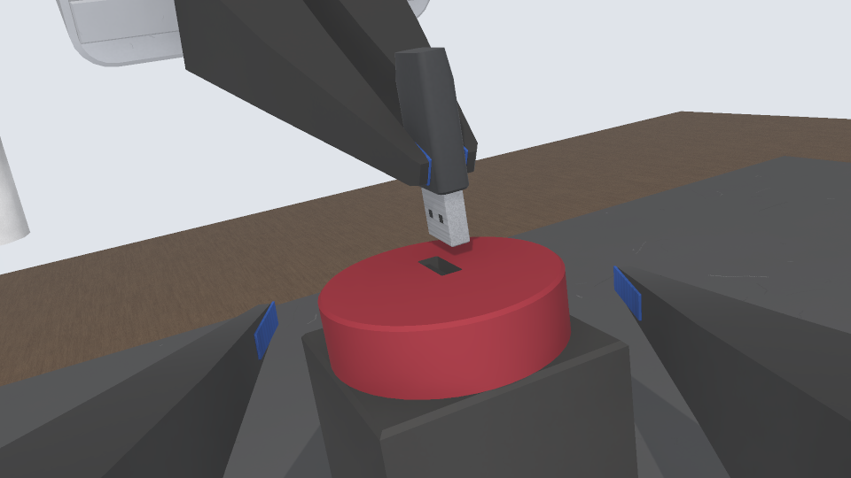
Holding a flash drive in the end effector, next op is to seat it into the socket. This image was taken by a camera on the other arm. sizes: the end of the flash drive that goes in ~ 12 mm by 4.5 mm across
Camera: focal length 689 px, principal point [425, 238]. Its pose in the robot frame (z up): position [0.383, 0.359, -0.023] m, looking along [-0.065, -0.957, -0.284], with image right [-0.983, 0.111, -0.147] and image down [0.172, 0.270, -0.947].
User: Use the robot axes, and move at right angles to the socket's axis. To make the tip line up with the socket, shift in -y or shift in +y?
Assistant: +y
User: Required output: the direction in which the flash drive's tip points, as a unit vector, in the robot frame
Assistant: [-0.02, -0.04, -1.00]
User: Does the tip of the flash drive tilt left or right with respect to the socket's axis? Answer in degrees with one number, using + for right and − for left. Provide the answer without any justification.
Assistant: 1
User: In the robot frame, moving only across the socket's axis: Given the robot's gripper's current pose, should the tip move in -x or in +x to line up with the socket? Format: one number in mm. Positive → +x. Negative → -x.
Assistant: 3.8
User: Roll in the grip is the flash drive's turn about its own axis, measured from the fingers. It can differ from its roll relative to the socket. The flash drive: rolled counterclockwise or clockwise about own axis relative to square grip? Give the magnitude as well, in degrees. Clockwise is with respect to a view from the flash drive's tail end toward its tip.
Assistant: Clockwise, 4 deg
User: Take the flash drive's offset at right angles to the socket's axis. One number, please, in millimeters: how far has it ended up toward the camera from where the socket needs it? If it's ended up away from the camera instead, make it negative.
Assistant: -9.0 mm
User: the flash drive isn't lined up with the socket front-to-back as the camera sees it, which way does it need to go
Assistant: forward, toward the camera
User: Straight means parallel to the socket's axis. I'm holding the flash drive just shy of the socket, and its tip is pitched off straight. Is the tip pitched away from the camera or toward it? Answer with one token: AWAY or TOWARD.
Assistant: AWAY
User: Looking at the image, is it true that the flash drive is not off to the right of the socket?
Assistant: No
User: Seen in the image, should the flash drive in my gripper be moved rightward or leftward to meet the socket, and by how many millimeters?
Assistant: Leftward, 2.9 mm
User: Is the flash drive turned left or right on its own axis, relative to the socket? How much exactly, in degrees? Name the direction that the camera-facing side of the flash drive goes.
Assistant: Left, 1 deg
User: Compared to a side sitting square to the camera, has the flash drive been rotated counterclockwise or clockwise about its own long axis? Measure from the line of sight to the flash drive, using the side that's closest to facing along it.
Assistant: Counterclockwise
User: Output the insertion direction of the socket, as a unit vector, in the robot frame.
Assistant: [0.00, 0.00, -1.00]
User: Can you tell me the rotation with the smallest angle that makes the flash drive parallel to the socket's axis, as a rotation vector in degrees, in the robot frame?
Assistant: [3, -1, 0]
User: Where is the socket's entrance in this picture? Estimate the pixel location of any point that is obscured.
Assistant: [439, 265]
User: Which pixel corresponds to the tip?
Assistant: [449, 238]
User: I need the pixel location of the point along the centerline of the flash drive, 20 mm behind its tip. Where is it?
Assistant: [434, 149]
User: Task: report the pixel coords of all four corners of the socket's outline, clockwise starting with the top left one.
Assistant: [417, 261], [437, 255], [463, 269], [441, 275]
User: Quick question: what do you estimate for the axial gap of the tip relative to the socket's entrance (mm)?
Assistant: 2.9 mm
